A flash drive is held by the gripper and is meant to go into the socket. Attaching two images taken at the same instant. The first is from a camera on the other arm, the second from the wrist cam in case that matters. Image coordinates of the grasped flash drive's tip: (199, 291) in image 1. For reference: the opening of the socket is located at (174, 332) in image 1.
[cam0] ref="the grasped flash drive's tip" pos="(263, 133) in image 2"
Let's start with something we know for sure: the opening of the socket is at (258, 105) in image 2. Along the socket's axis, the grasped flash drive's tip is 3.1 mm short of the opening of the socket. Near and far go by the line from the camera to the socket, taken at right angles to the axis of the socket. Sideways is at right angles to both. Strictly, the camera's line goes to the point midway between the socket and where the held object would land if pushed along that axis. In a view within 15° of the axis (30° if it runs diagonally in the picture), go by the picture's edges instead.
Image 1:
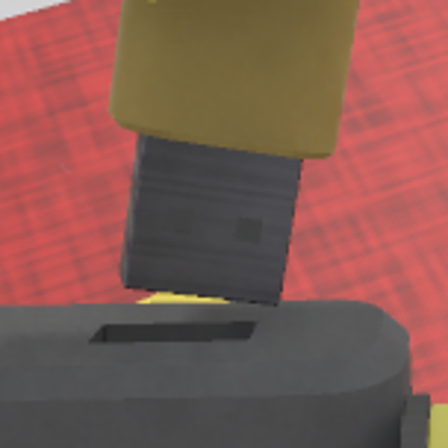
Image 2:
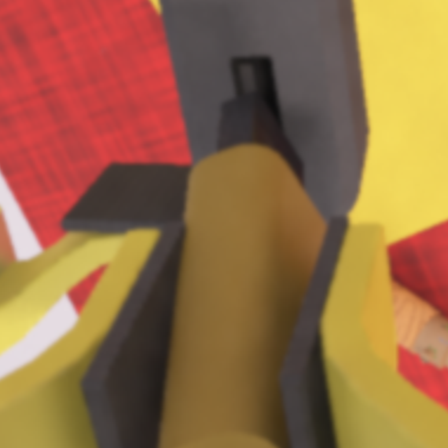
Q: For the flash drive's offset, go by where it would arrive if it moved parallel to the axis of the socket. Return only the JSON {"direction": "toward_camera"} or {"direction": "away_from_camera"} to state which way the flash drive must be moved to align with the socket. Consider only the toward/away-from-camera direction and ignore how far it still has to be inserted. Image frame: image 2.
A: {"direction": "toward_camera"}

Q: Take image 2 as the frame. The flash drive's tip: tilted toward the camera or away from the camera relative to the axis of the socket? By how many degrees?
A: toward, 8.8 deg

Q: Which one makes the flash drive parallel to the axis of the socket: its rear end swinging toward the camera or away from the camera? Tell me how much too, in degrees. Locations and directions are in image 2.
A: toward, 8.8 deg

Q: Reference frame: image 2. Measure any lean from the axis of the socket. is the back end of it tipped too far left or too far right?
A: right

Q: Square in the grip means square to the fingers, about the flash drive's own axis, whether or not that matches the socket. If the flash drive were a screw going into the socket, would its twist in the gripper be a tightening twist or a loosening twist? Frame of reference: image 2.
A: It would be a loosening twist of 16.8 degrees.

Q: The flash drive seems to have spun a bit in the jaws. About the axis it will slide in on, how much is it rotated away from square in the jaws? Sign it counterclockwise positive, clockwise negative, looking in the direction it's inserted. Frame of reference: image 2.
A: 16.8°

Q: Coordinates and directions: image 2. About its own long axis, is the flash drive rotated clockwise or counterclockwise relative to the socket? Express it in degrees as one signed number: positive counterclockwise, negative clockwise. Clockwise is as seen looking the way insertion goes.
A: 17.9

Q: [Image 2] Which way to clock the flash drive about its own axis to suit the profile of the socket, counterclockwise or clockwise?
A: clockwise

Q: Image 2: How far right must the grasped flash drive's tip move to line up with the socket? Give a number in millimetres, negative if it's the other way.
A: -2

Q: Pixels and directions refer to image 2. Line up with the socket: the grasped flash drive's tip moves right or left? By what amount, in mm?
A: left, 2 mm
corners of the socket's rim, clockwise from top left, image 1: (102, 324), (258, 321), (248, 340), (86, 343)
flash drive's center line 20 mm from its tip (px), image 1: (237, 32)
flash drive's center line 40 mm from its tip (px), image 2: (250, 408)
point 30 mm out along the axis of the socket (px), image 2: (209, 242)
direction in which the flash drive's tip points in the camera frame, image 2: [-0.12, -0.68, 0.72]
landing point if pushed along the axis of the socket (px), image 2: (267, 121)
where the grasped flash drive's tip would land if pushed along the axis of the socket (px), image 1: (202, 328)
